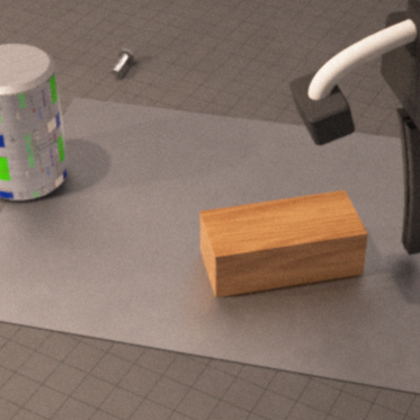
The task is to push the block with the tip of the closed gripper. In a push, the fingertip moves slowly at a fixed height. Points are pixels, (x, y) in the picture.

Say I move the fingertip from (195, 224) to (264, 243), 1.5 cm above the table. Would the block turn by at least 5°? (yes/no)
yes
